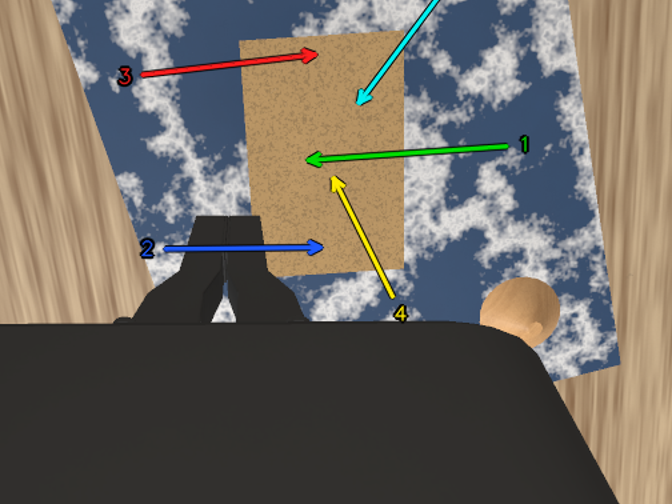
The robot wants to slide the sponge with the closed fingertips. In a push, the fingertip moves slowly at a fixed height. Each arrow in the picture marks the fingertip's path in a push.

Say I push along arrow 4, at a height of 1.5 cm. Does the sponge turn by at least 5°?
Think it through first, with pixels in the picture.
The push goes from (392, 296) to (333, 178).
In the picture, it goes mostly up.
The center of mass is at (321, 155).
The push's line passes through the center of mass.
Pushing up, through the center of mass, slides it with almost no turn.
Answer: No.
